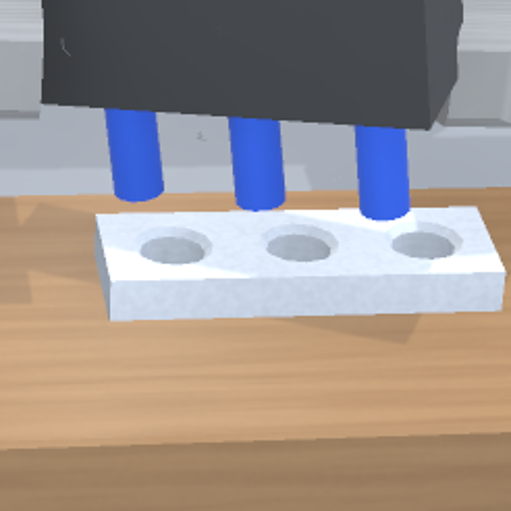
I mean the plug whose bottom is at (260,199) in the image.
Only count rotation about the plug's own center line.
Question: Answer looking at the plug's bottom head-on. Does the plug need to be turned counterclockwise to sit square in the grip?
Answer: No
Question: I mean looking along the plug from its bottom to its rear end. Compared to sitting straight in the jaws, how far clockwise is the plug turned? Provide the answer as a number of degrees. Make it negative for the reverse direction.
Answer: -26
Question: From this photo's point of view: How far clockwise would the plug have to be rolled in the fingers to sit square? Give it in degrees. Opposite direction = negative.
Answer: -26
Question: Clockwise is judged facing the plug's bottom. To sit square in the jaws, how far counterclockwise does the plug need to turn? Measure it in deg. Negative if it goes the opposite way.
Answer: -26
